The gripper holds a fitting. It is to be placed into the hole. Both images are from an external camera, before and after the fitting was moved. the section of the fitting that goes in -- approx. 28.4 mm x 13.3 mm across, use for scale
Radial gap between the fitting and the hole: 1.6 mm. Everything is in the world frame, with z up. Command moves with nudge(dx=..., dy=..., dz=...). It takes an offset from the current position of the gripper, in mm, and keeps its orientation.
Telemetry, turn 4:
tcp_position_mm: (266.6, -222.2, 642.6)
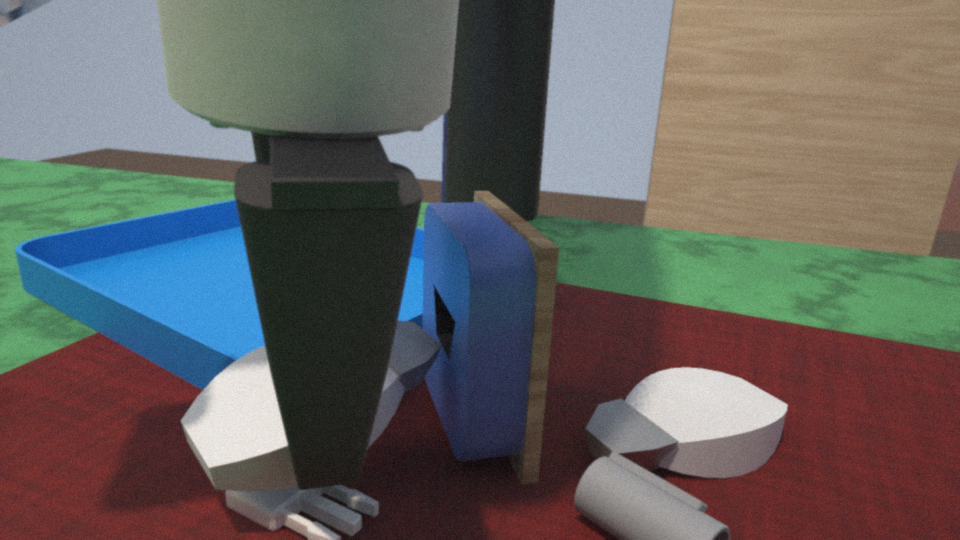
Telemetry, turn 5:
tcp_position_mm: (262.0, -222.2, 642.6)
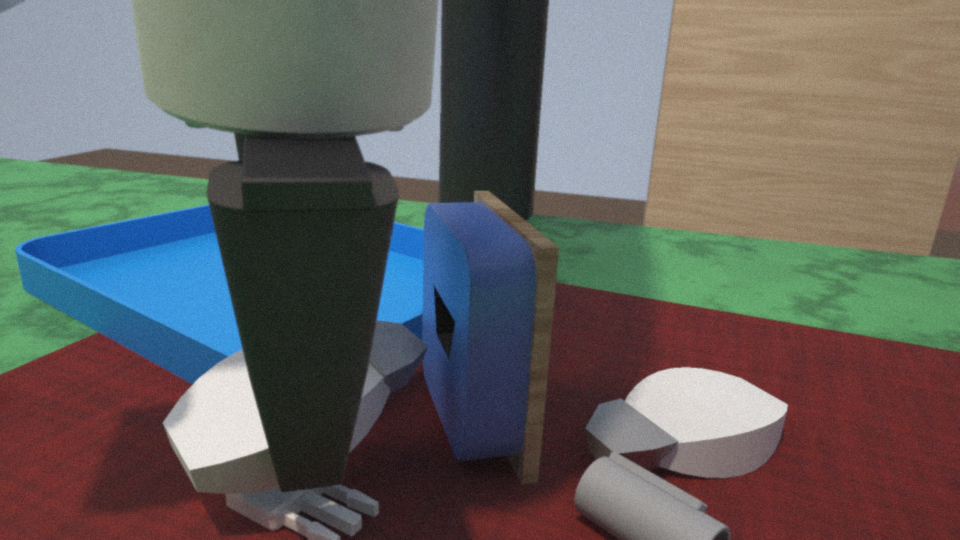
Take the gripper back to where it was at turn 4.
nudge(dx=4.6, dy=0.0, dz=0.0)
